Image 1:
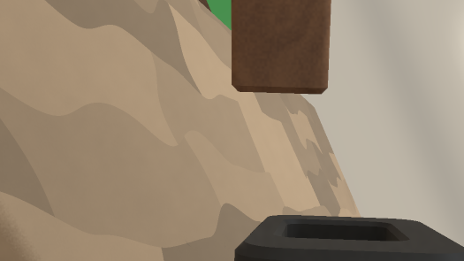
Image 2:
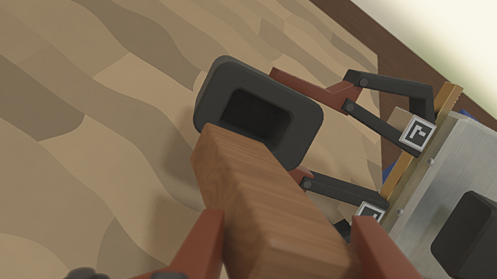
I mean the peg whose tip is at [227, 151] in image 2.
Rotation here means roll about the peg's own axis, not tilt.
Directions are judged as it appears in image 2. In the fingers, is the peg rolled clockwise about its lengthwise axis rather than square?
yes
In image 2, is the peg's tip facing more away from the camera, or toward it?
away
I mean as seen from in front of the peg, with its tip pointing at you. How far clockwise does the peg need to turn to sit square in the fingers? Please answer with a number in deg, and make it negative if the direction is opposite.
24
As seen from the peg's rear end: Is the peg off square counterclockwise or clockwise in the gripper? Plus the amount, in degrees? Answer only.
clockwise, 24 degrees
